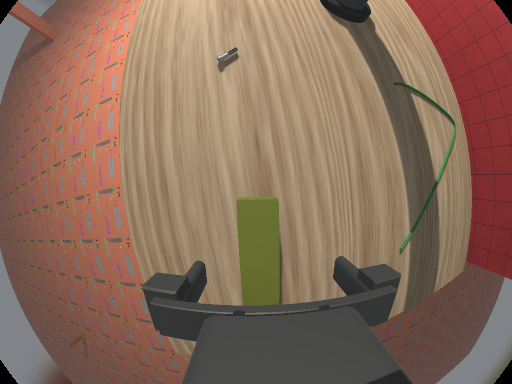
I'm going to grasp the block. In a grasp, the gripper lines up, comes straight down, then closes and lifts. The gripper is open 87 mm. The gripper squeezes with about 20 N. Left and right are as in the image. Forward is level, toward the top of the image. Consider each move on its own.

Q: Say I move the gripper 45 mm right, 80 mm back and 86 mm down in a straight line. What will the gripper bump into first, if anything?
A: The block

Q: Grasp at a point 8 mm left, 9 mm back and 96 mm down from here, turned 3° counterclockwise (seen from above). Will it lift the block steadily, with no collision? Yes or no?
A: No

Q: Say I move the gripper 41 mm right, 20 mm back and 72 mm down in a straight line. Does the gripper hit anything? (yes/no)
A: yes
